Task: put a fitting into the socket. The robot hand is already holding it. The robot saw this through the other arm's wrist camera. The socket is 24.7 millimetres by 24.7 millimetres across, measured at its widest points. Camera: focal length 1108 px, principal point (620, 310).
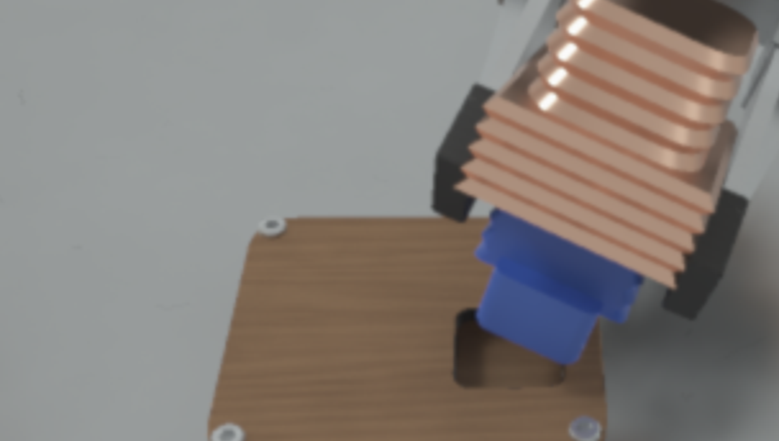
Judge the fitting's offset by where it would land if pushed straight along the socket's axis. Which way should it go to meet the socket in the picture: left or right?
Left

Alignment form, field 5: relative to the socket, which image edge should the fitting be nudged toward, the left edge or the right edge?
Left edge

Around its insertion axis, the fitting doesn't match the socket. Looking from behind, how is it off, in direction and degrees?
Clockwise by 19.4°

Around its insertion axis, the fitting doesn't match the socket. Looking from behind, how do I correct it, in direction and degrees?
Counter-clockwise by 19.4°

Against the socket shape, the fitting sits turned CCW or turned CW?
CW

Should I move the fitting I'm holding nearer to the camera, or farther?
I should move it farther.

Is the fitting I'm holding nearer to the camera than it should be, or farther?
It's nearer than it should be.

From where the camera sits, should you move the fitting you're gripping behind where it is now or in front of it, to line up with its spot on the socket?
Behind

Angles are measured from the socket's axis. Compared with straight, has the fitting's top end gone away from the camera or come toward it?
Away

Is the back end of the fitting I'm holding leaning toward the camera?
No.

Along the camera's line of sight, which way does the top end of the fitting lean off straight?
Away from the camera

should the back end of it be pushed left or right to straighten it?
left

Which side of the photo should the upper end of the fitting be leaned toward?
The left.
